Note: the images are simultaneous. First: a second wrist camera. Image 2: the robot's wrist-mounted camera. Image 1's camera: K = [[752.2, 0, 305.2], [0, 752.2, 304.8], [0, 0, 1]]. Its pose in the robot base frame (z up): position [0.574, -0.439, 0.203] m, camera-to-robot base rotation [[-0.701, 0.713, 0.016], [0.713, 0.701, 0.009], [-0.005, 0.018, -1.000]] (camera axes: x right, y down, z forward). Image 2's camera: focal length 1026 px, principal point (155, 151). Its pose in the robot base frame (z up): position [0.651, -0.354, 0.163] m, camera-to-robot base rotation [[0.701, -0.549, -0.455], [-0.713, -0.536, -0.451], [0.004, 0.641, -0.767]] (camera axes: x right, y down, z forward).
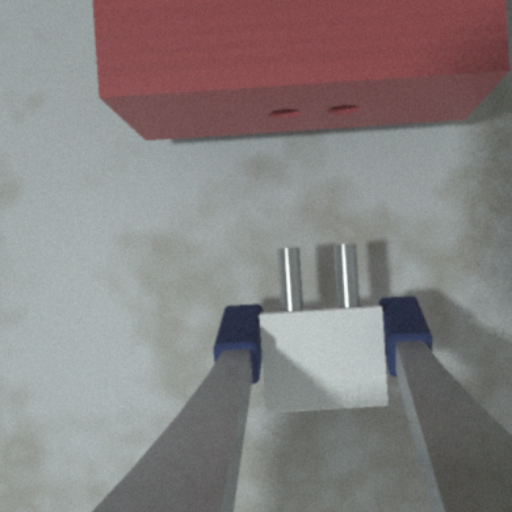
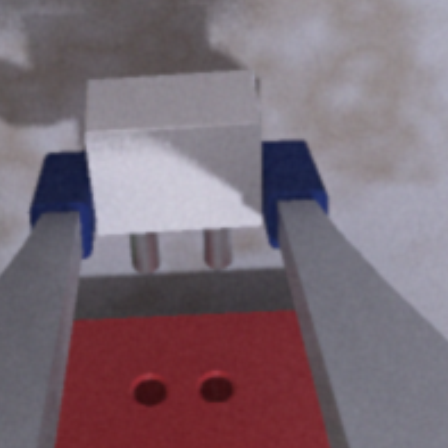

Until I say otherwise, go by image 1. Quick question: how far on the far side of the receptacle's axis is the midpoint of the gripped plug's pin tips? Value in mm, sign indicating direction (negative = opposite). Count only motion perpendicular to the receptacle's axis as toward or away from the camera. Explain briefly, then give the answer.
Image 1: leading end at (316, 246), receptacle at (314, 111)
Image 2: leading end at (182, 261), receptacle at (183, 388)
Let g be the gap along the axis, d the offset away from image 1's camera, and s the offset to the right in image 1
s ≈ -1.4 mm
In image 1 it looks 27.7 mm out along the axis: 0.97 g + 0.23 d = 27.7
In image 2 it looks 20.6 mm out along the axis: 0.6 g + 0.8 d + 0.02 s = 20.6
Solving: g = 27.3 mm, d = 5.3 mm
Final answer: 5.3

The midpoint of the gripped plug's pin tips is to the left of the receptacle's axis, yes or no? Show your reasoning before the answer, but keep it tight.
Leading end at (316, 246), receptacle at (314, 111)
Gap along the axis ≈ 27.2 mm
Pushed straight in, it lands at (308, 117)
Its miss has a component of 6.6 px to the left
Scale that way ≈ 4.82 px/mm
Offset = 6.6 / 4.82 = 1.4 mm
Final answer: Yes
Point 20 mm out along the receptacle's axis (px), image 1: (320, 209)
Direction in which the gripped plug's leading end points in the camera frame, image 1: [-0.06, -1.00, -0.02]
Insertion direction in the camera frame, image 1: [-0.06, -1.00, -0.02]
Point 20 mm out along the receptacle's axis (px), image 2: (177, 314)
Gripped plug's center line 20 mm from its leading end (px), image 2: (176, 170)
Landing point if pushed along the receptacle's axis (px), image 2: (189, 364)
